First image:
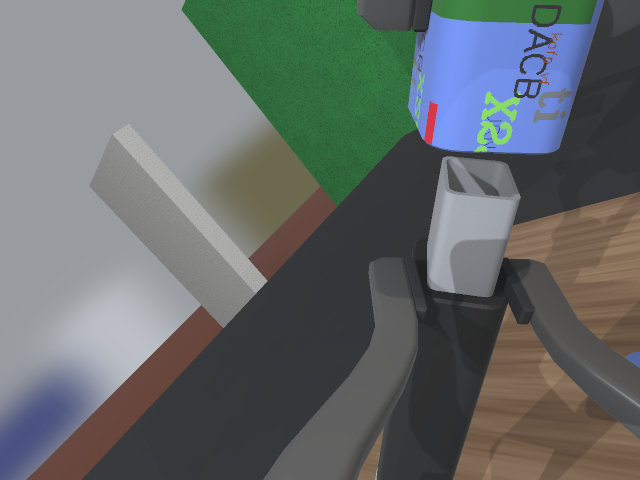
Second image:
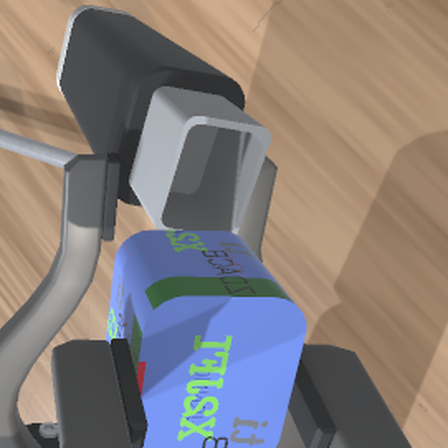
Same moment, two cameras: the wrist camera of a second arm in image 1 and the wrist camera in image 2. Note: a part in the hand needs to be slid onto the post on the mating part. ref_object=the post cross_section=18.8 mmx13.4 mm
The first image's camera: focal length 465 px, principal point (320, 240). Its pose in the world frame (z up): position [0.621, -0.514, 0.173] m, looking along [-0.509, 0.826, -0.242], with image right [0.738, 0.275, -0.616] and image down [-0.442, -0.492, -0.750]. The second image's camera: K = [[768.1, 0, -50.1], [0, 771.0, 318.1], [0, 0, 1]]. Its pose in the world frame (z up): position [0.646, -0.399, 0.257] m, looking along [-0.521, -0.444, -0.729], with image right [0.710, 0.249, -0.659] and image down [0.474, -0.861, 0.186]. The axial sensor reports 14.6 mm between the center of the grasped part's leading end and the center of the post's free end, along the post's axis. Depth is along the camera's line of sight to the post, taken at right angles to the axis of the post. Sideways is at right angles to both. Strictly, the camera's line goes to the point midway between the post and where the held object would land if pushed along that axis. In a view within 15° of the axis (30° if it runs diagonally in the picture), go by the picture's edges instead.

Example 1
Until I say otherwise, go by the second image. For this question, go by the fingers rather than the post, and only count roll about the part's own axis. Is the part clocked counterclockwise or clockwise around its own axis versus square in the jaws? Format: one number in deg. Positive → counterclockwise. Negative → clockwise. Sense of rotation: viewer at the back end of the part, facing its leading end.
0
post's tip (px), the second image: (211, 182)
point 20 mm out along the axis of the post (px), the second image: (254, 229)

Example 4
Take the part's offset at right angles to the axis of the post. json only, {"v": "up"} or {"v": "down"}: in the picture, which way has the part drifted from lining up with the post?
{"v": "down"}

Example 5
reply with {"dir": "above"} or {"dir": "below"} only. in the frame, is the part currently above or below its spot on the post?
{"dir": "below"}
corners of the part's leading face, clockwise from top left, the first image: (404, 101), (512, 104), (570, 156), (427, 151)
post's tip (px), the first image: (478, 176)

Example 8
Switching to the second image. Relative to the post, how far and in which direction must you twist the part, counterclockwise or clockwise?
Twist it 9° clockwise.

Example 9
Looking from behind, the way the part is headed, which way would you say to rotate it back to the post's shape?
Clockwise.

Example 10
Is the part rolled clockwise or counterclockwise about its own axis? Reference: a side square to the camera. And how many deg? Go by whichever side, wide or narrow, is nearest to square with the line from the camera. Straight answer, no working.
clockwise, 31°
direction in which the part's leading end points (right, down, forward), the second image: [0.03, -0.46, 0.89]
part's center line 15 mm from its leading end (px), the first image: (497, 17)
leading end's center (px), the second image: (174, 308)
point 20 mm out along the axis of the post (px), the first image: (502, 70)

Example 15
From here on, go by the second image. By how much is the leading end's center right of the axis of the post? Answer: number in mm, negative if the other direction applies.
-7.2

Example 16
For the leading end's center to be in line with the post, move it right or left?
right

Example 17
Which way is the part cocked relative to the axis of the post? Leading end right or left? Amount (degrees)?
0°
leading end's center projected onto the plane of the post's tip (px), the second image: (152, 267)
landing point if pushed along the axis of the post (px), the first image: (457, 209)
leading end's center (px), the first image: (475, 125)
